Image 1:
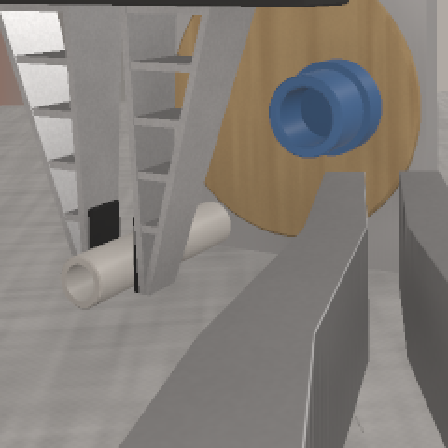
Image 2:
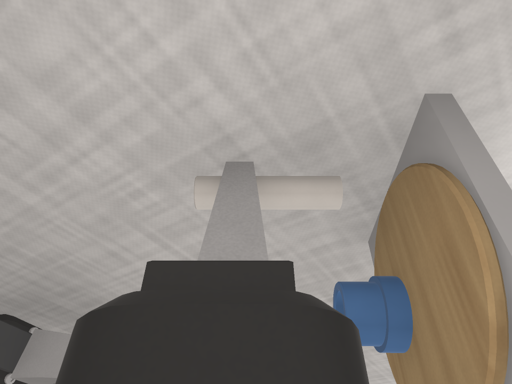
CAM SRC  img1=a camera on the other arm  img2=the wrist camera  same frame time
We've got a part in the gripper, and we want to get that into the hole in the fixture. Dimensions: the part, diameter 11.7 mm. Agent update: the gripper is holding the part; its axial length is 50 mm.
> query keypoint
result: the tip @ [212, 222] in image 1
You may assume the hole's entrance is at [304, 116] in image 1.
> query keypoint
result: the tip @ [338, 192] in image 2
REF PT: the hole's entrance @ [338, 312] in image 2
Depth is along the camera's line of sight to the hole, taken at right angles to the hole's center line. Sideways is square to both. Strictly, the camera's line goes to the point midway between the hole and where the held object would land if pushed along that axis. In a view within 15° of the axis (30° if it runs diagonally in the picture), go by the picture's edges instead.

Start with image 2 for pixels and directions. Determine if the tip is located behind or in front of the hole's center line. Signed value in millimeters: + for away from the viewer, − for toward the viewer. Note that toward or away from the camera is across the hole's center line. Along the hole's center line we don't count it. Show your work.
Image 2: tip at [338, 192], hole at [338, 312]
Image 1: tip at [212, 222], hole at [304, 116]
Let g be the gap along the axis, d the offset away from image 2's camera, and s the offset downward in image 2
s ≈ -41.3 mm
In image 2 it looks -2.4 mm out along the axis: 0.98 g + 0.2 d + 0.03 s = -2.4
In image 1 it looks 18.6 mm across the axis (down is positive): 0.81 d - 0.59 s = 18.6
Solving: g = 0.3 mm, d = -7.1 mm
Final answer: -7.1

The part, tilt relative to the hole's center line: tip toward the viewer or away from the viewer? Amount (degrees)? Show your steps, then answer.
Tip at [338, 192]
30 mm back along its center line: [252, 192]
If it were straight, that would be at [252, 192]
The difference has a component of 0.2 px toward the viewer
At about 0.46 px/mm, that's 0.2 / 0.46 = 0.4 mm
Its tail end leans asin(0.4 / 30) = 1° that way, so its tip points away from the viewer
Final answer: away, 1 deg
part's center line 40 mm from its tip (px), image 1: [110, 269]
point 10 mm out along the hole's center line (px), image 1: [284, 123]
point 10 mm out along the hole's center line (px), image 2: [310, 312]
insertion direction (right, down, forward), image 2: [1.00, 0.00, -0.02]
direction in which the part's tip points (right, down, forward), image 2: [1.00, 0.00, 0.00]
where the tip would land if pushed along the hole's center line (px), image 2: [339, 192]
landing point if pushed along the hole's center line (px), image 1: [213, 222]

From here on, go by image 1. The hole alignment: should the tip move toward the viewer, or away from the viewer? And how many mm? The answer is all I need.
toward, 38.8 mm
